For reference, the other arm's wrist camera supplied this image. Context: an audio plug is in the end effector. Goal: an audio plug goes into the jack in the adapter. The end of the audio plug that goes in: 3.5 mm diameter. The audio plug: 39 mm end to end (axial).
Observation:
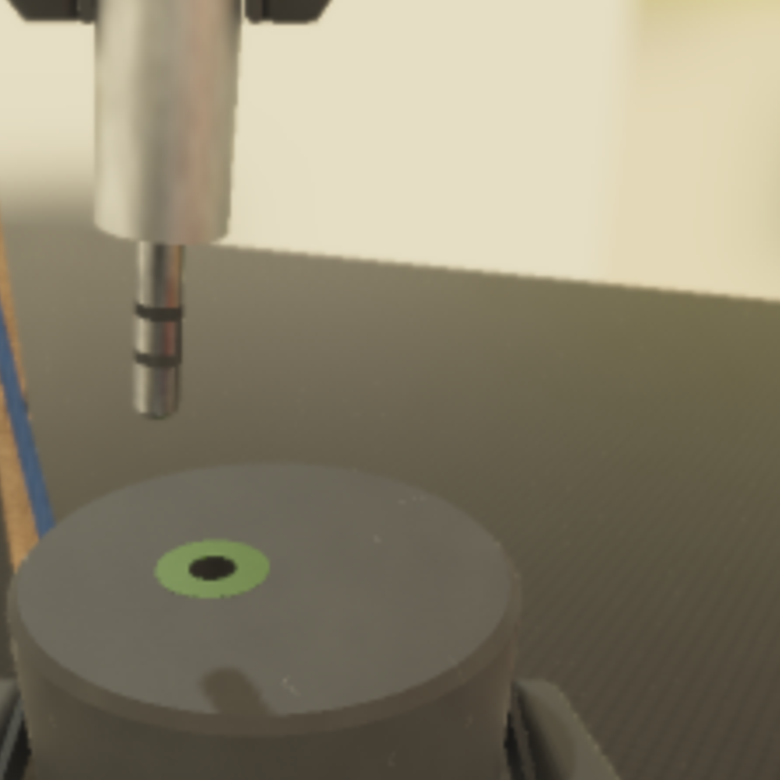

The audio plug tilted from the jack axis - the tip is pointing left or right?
left

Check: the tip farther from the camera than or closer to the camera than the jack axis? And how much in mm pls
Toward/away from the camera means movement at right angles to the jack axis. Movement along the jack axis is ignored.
1 mm closer

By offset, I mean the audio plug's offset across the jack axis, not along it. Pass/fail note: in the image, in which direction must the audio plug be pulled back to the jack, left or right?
Right

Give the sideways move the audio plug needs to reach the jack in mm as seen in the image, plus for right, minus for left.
+4 mm

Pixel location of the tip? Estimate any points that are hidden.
(156, 413)

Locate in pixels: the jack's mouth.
(212, 568)

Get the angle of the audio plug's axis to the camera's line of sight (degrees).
68

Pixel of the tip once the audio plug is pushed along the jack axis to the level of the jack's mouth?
(169, 576)

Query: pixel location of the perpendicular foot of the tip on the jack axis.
(203, 406)
